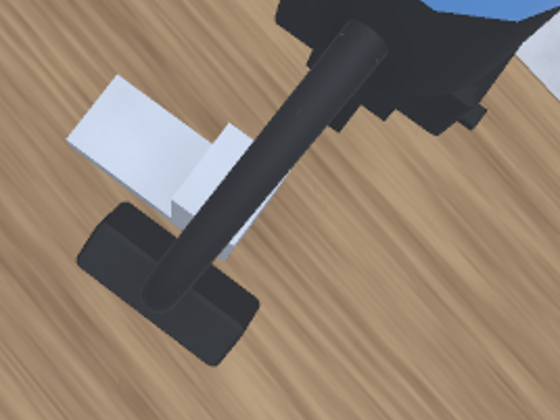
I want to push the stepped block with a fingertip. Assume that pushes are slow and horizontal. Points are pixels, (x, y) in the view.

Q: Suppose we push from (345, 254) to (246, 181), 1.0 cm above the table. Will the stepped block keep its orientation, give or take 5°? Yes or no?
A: No
